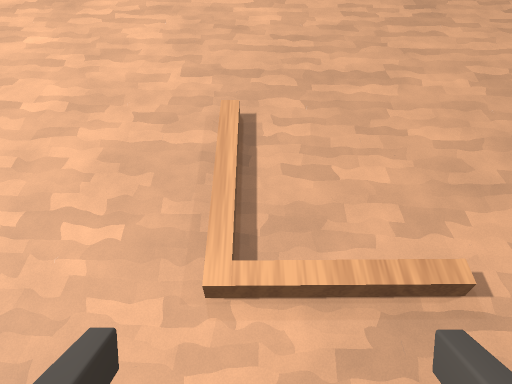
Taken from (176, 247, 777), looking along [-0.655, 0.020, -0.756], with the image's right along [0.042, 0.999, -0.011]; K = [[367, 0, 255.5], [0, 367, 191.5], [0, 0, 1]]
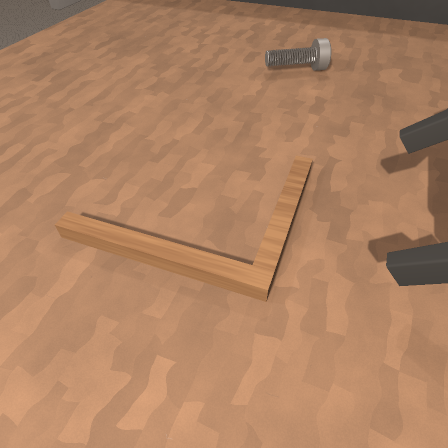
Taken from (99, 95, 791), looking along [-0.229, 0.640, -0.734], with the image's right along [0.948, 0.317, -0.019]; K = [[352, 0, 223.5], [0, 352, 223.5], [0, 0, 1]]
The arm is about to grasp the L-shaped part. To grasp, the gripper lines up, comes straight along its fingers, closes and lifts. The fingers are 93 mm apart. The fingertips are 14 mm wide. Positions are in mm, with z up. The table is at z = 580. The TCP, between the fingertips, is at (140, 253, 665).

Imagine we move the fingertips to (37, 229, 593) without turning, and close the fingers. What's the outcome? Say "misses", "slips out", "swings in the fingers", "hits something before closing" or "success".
success

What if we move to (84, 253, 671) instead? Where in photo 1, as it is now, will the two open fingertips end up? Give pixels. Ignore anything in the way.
(143, 192) and (385, 192)

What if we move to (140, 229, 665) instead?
(38, 353) and (354, 355)

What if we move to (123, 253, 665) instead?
(128, 293) and (414, 294)

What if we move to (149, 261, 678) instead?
(129, 366) and (499, 369)
